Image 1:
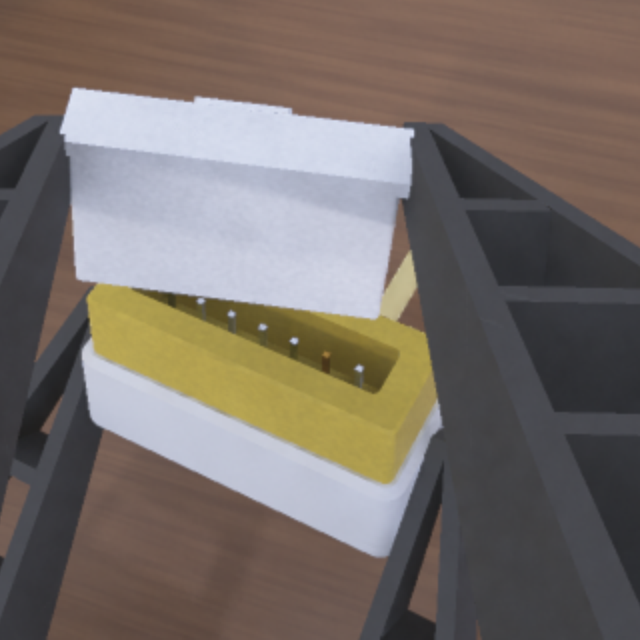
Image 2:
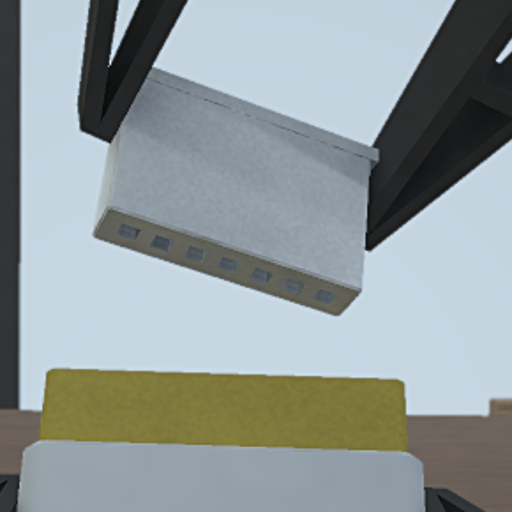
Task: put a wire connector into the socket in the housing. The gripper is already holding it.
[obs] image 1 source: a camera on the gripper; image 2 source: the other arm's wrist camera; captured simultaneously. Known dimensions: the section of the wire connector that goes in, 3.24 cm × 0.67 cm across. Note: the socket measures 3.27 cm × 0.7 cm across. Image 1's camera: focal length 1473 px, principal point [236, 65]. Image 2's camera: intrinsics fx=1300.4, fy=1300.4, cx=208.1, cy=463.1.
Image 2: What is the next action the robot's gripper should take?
Swing the wire connector's tail end 4 degrees left, pivoting on its leading end. Roll it 21 degrees clockwise, as seen from its tail end. Move the wire connector 7.2 mm away from the camera. Then guide it straight in.

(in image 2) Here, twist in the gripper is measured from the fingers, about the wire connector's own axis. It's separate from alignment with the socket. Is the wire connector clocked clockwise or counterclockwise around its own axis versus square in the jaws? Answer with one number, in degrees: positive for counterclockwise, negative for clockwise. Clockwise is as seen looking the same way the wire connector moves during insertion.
-7

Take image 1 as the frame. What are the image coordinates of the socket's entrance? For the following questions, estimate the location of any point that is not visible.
[262, 319]

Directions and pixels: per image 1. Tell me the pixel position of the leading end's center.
[230, 276]

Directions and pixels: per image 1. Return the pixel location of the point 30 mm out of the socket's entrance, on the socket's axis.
[260, 135]

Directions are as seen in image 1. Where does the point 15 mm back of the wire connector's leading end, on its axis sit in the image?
[234, 184]

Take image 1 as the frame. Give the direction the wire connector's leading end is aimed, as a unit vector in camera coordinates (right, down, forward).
[-0.04, 0.71, 0.70]

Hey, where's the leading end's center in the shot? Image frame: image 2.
[228, 265]

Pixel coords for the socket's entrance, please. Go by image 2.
[224, 406]

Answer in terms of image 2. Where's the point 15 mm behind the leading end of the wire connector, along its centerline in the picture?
[240, 167]

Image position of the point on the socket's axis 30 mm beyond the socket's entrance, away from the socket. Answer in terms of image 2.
[230, 207]

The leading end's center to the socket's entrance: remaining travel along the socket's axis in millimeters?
15.1 mm

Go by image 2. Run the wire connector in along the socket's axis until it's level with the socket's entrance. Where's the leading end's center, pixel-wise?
[225, 372]

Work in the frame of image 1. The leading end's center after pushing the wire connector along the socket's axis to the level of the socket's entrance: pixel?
[232, 362]
